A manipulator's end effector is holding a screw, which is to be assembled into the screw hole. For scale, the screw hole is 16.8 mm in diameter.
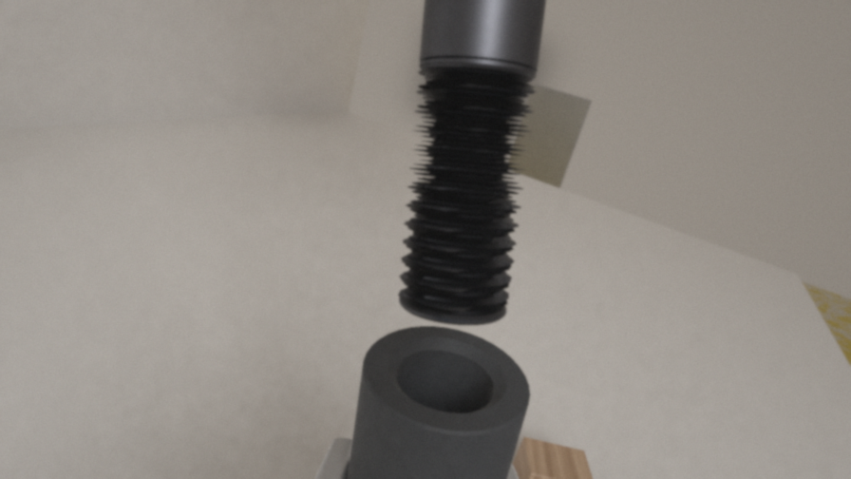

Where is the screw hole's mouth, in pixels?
(447, 371)
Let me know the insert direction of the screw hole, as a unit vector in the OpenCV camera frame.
[-0.16, 0.91, 0.38]
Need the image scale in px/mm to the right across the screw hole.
6.0
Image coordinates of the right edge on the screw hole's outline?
(496, 382)
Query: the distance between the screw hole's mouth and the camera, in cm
9.0 cm
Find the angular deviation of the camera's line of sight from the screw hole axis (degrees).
54.3°
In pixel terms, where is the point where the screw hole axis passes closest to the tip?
(465, 286)
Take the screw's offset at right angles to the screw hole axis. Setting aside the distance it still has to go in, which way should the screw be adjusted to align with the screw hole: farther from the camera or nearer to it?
Farther
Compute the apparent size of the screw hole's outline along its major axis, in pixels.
100 px
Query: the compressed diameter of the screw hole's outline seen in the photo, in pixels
60 px
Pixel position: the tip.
(452, 308)
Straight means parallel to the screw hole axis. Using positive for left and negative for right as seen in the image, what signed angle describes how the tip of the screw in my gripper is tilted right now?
-5.4°
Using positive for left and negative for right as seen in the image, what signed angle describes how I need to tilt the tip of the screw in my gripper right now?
5.4°
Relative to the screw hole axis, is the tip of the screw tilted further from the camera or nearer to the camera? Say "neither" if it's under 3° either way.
Nearer
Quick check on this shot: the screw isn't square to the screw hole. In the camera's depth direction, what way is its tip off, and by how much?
Toward the camera, 11.8°
